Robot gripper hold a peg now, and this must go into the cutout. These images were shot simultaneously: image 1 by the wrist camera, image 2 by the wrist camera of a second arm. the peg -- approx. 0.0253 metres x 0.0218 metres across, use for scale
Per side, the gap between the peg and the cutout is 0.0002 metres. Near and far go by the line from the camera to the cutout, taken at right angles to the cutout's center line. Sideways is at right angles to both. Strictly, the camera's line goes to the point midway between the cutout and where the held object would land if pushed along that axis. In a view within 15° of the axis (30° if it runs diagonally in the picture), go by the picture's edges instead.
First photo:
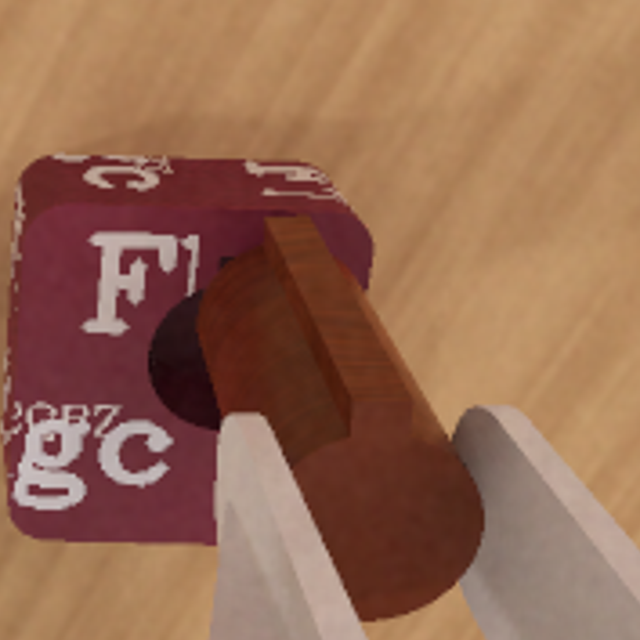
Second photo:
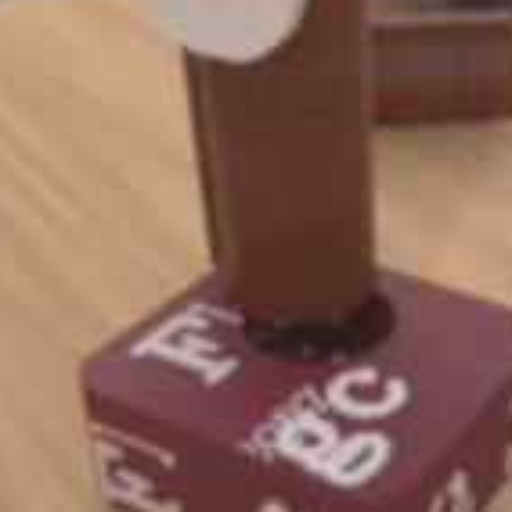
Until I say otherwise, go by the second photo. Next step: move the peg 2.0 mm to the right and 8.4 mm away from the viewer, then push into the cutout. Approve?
Not yet. That move goes the wrong way. Turn the peg 4° clockwise, as seen from its back end. Move the peg 2.0 mm to the right and 8.4 mm toward the viewer. Then guide it straight in.
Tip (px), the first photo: (280, 319)
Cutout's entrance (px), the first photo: (230, 358)
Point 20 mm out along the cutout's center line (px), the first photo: (261, 430)
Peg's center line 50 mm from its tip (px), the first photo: (369, 524)
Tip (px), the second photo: (304, 278)
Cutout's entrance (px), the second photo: (320, 318)
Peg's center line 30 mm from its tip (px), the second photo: (288, 94)
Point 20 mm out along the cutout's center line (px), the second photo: (315, 196)
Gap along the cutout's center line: 1.6 mm
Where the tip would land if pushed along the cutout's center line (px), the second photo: (304, 287)
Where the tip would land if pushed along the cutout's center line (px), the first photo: (278, 314)
